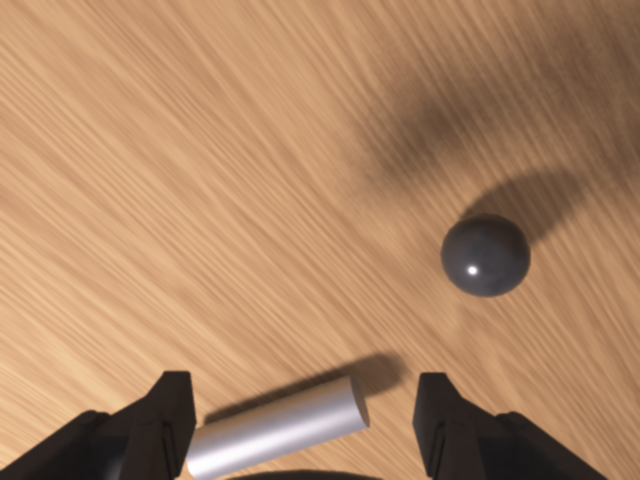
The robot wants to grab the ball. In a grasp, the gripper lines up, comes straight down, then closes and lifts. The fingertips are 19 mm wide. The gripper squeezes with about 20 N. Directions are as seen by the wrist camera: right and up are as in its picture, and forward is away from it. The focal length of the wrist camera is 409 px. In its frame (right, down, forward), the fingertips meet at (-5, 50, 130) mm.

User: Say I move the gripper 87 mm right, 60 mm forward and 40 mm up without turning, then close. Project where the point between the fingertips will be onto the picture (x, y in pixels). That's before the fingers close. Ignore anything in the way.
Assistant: (497, 261)

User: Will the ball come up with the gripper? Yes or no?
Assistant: Yes
